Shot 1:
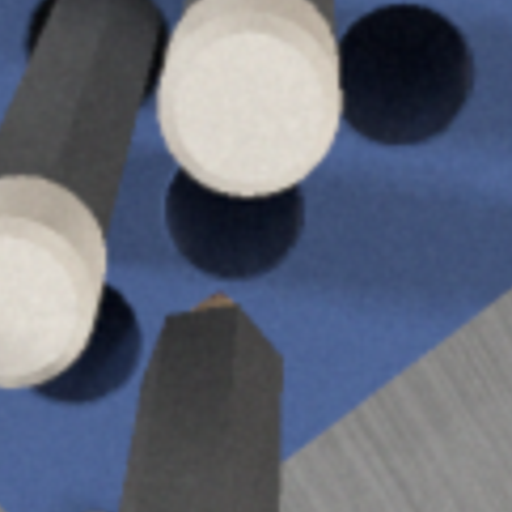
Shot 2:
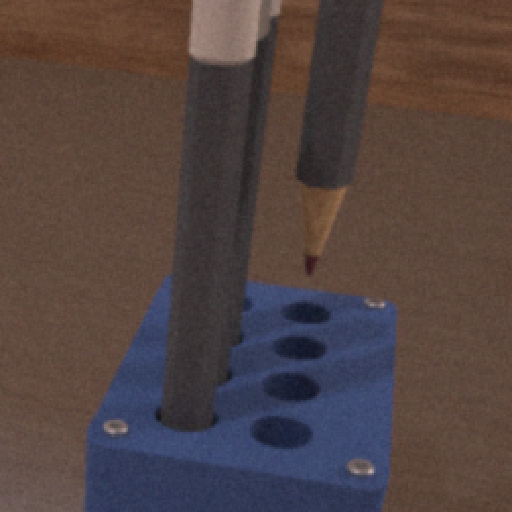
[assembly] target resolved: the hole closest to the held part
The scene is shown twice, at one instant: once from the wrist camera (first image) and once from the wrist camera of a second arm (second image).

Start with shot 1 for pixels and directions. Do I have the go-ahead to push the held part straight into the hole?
Not yet. Shift the held part 0.6 mm up in the image. Then push it straight in.
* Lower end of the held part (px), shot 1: (219, 298)
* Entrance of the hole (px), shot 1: (232, 211)
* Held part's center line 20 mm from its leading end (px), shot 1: (211, 373)
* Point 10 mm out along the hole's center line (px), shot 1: (229, 241)
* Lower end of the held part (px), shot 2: (308, 275)
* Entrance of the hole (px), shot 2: (290, 385)
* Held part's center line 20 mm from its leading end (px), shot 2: (324, 174)
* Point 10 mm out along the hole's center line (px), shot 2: (296, 343)
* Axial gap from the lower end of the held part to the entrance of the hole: 25.3 mm
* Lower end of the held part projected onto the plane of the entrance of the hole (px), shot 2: (290, 387)
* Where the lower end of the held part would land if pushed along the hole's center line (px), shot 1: (227, 218)
